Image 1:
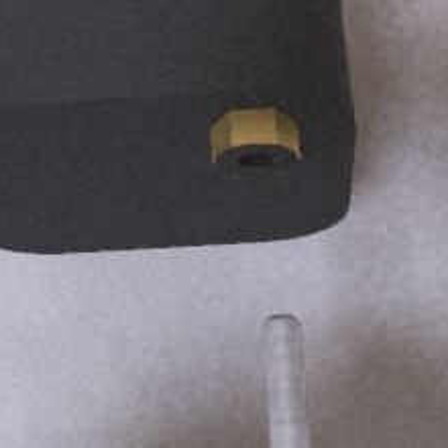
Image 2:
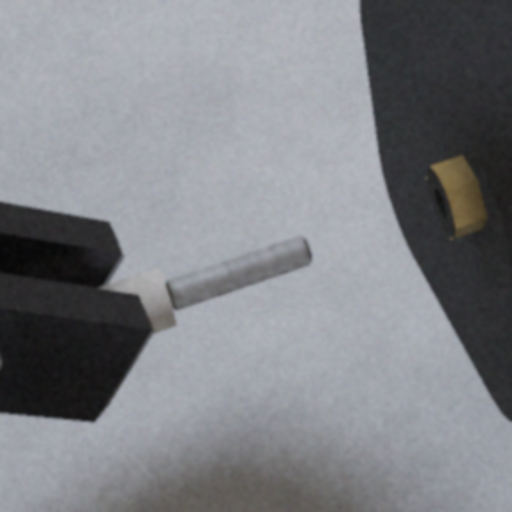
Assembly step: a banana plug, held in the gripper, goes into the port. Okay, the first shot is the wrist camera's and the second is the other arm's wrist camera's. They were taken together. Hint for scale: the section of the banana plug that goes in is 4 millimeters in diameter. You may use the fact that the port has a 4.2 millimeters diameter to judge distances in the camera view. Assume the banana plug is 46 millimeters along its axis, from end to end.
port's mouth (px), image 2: [441, 202]
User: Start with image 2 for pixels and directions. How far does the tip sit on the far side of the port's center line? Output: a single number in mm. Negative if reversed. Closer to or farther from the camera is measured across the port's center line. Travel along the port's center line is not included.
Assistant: -2.3
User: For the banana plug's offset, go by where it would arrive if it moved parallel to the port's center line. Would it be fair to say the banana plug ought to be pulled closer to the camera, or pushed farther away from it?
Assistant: pushed
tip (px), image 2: [308, 249]
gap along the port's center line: 18.3 mm
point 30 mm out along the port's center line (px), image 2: [215, 279]
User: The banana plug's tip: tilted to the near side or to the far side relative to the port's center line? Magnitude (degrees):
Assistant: 0.0 deg
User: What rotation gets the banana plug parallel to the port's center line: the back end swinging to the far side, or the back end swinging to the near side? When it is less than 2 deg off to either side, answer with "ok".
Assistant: ok
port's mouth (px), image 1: [256, 160]
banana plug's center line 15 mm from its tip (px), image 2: [191, 288]
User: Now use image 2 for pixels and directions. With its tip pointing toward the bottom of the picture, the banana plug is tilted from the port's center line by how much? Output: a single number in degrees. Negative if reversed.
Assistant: 0.0
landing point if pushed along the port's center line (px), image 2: [445, 202]
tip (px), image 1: [281, 318]
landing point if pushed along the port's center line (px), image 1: [270, 154]
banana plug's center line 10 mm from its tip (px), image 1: [288, 422]
